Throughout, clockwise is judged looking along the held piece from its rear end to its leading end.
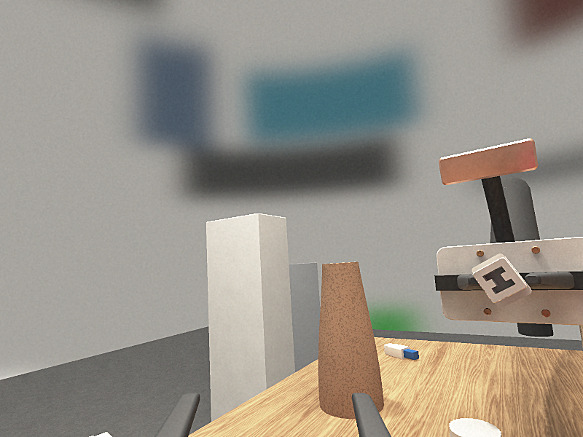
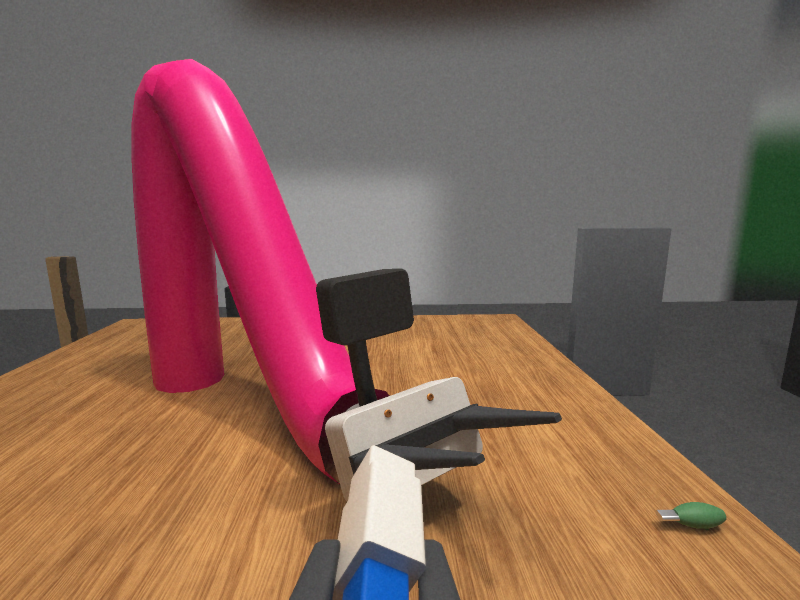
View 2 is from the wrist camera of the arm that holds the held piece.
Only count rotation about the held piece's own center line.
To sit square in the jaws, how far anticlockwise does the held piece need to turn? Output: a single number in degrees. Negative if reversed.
+28
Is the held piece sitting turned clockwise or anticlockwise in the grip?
clockwise
